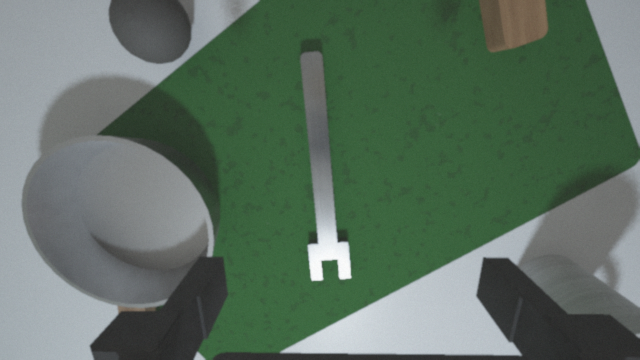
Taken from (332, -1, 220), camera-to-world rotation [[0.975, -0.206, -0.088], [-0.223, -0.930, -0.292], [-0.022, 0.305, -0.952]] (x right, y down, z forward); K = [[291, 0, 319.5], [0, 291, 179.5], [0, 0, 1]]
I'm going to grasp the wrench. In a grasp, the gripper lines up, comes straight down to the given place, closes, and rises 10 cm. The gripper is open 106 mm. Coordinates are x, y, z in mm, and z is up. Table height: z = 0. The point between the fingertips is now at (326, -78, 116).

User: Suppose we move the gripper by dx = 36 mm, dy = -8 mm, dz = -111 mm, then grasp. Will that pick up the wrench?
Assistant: No

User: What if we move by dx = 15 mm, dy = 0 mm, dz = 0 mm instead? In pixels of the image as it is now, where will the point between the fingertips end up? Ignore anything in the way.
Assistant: (386, 270)

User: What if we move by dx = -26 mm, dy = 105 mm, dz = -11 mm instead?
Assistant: (222, 24)

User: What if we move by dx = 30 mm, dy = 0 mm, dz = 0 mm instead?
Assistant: (422, 263)

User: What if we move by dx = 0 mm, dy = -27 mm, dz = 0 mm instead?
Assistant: (362, 326)

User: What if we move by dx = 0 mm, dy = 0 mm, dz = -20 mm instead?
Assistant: (347, 250)

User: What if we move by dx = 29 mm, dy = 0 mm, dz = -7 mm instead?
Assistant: (415, 254)

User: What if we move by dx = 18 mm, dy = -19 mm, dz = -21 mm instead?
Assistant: (390, 274)

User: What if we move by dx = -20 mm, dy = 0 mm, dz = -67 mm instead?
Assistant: (312, 217)
